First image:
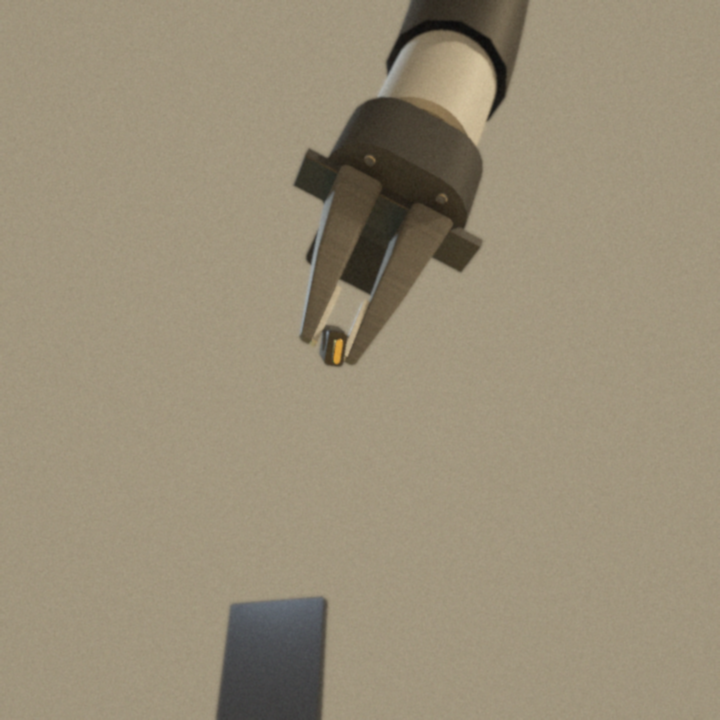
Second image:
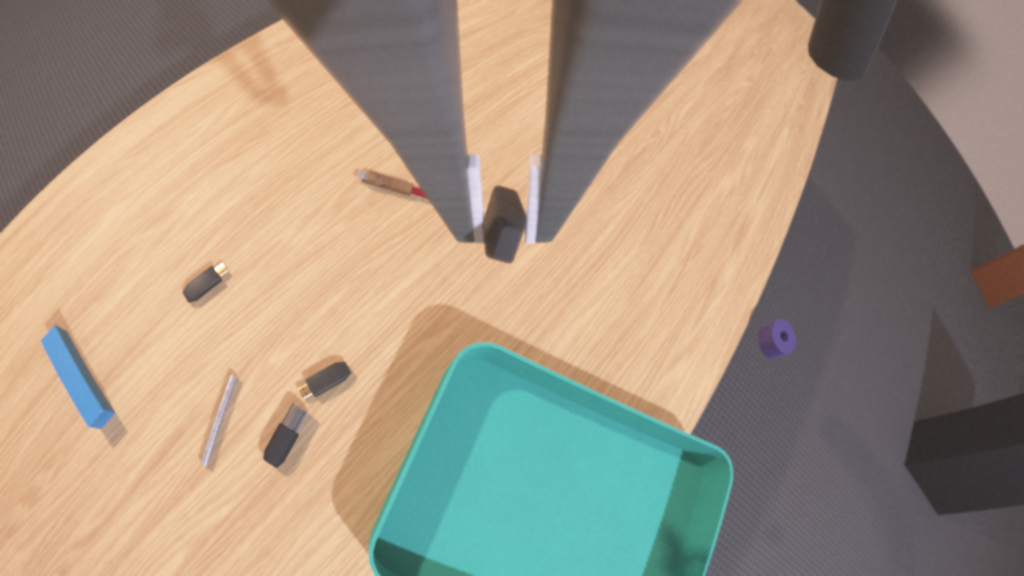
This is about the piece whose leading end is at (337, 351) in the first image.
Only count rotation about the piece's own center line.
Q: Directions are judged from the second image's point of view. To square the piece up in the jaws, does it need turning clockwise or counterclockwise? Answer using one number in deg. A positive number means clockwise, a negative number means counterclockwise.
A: -18
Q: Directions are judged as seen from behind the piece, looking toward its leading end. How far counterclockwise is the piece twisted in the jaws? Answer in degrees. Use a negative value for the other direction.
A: -18
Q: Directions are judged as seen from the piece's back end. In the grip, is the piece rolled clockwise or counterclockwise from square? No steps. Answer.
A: clockwise
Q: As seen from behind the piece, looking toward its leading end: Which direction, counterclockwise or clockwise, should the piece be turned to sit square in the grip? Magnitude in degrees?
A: counterclockwise, 18 deg
